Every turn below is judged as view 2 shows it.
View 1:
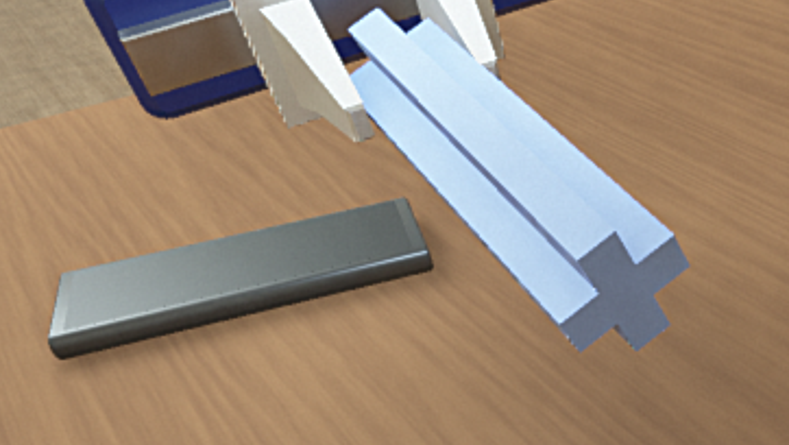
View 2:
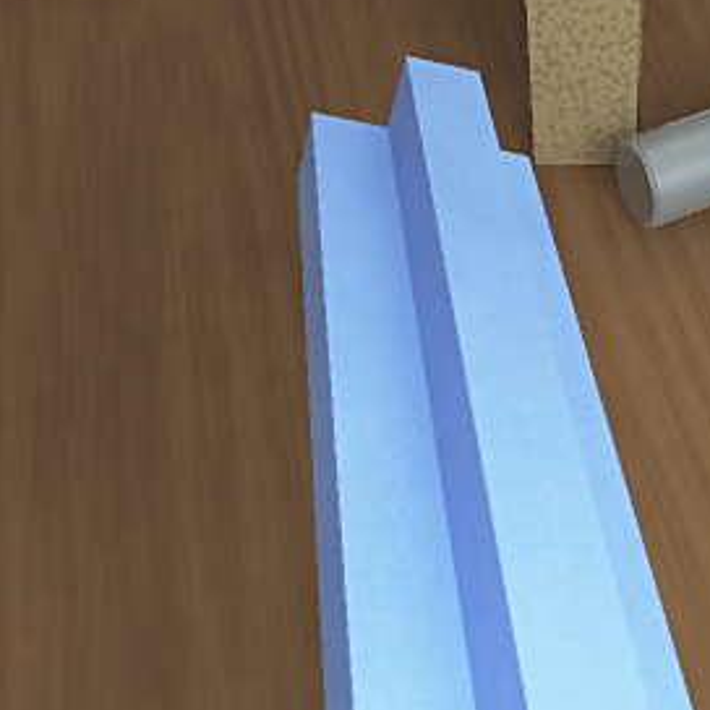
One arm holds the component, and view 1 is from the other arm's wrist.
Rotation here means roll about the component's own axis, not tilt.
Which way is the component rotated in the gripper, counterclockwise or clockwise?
Clockwise
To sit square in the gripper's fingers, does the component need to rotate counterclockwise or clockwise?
Counterclockwise
